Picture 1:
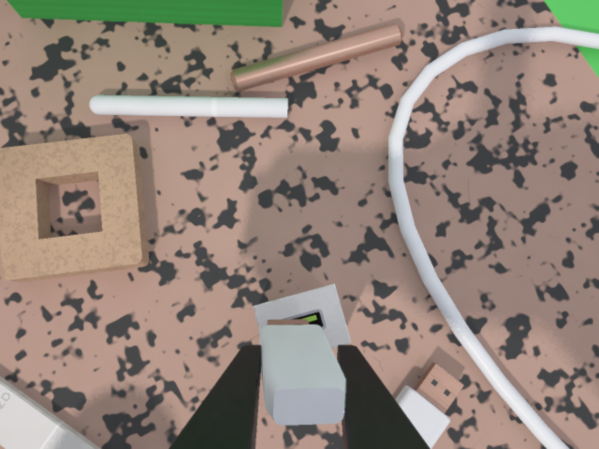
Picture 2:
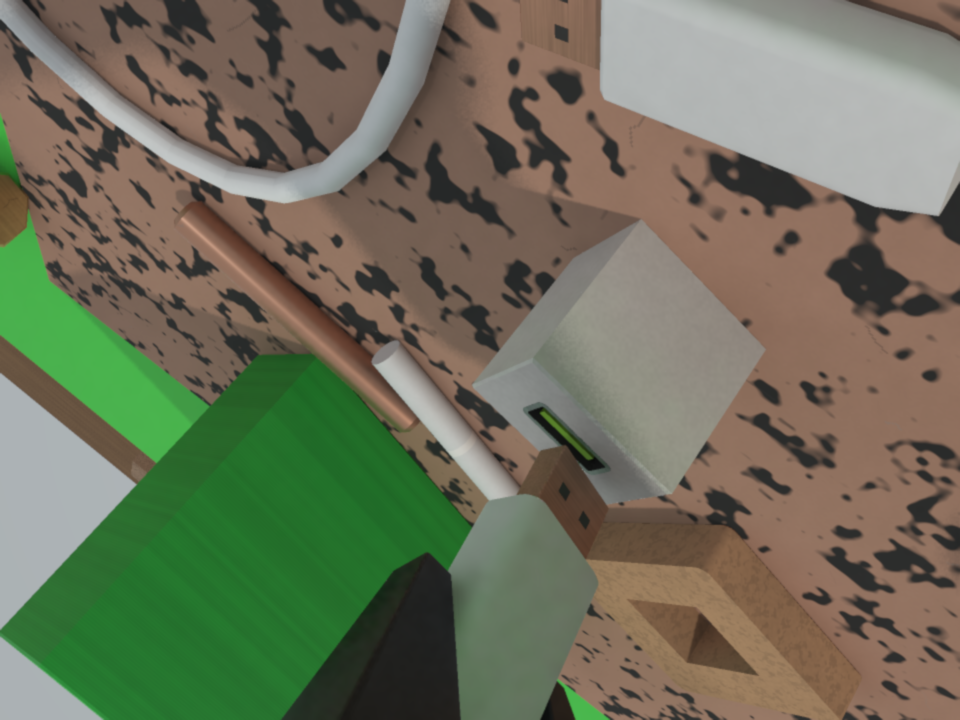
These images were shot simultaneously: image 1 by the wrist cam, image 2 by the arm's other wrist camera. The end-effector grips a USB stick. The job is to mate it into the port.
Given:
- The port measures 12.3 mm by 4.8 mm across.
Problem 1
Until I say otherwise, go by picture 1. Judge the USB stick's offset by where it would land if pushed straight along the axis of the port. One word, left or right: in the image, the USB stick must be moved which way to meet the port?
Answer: right
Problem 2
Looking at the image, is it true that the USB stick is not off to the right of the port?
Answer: Yes
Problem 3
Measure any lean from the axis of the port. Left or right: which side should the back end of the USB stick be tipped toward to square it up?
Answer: Left
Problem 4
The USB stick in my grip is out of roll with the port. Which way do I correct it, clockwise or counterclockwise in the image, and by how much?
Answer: Counterclockwise, by 15°.
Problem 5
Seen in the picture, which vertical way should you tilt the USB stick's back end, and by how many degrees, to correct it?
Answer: Up, 18°
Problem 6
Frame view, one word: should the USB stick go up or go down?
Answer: up
